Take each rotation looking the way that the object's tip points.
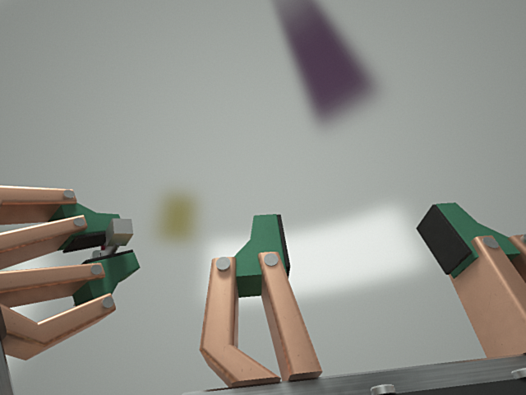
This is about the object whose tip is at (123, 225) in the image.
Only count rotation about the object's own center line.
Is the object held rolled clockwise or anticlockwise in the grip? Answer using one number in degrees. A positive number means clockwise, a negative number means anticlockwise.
-15.8
